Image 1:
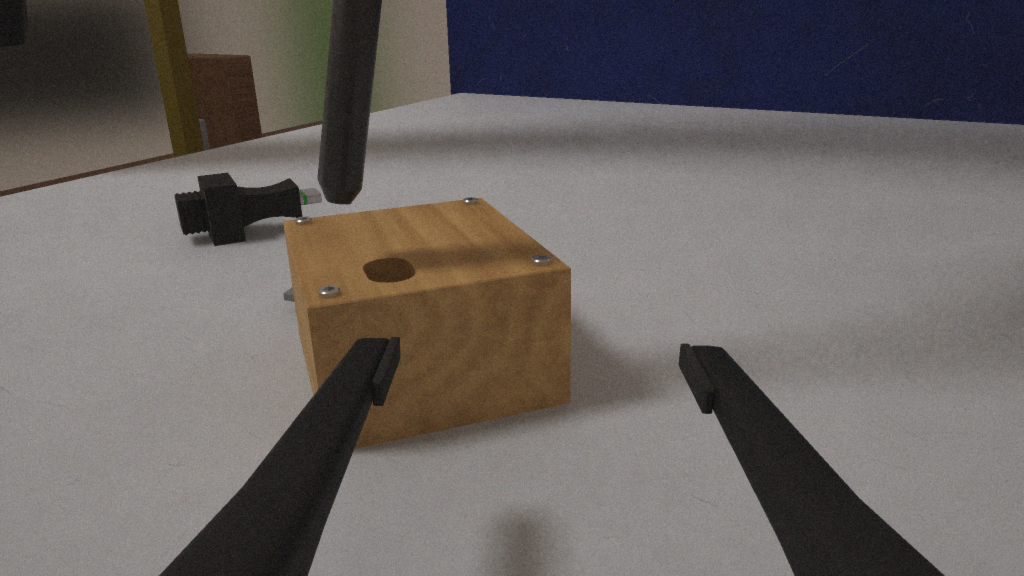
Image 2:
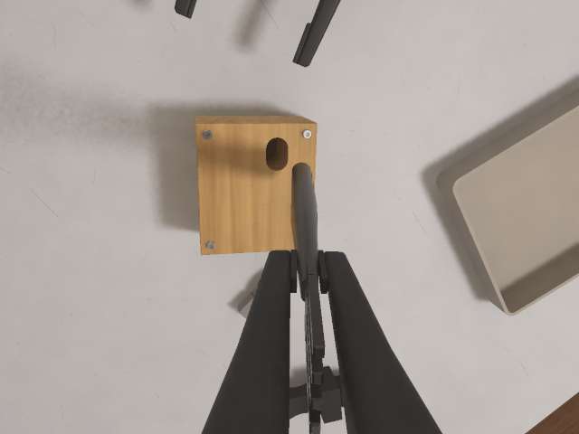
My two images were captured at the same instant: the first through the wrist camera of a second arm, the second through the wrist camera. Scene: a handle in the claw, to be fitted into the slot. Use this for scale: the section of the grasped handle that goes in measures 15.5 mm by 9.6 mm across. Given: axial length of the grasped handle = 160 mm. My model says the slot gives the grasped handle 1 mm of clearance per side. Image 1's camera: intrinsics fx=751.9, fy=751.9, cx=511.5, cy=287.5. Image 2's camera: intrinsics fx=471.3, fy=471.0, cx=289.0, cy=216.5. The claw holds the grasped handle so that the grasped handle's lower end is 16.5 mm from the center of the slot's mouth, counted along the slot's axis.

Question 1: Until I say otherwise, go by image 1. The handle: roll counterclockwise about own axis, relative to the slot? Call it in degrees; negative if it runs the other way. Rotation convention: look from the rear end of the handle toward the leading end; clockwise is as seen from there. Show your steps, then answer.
Across its leading end, its midline runs from (325, 198) to (350, 201)
Matched to the slot, that would run from (325, 198) to (350, 201)
So it's rolled about 0°
Answer: 0
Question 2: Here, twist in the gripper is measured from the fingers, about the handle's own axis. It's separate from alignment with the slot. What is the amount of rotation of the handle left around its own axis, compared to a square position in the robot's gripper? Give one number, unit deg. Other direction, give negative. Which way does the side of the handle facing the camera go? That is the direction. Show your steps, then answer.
Across its leading end, its midline runs from (325, 198) to (350, 201)
Square in the fingers, that would run from (325, 198) to (350, 201)
So it's rolled about 0°
Answer: 0
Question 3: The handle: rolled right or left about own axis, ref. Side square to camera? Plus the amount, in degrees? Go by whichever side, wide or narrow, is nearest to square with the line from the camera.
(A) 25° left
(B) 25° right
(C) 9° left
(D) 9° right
D
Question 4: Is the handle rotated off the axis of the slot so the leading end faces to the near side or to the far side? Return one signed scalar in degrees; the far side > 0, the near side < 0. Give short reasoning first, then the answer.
If it were straight, the handle would be seen about 75° from end-on
It's seen about 78° from end-on
Its rear end leans 78 - 75 = 3° to the far side, so its leading end points to the near side
Answer: -3
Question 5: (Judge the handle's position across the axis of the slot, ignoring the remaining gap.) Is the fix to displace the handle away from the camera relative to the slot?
No
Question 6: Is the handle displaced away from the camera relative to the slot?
Yes
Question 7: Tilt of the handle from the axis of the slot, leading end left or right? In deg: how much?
left, 12°
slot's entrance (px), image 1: (389, 269)
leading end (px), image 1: (337, 199)
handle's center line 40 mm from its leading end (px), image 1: (354, 24)
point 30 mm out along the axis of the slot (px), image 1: (377, 145)
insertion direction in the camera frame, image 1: [0.02, 0.93, 0.37]
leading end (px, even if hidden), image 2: (301, 176)
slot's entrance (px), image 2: (277, 154)
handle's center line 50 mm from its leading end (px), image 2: (303, 205)
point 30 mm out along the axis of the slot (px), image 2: (288, 165)
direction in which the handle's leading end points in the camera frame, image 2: [0.01, -0.32, 0.95]
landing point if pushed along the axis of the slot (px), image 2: (294, 169)
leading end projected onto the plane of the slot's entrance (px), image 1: (345, 264)
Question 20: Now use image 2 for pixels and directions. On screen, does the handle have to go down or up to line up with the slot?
Up
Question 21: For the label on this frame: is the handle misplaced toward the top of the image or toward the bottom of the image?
Bottom
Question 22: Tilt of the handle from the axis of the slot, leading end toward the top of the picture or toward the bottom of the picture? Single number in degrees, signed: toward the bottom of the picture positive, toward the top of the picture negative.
-1
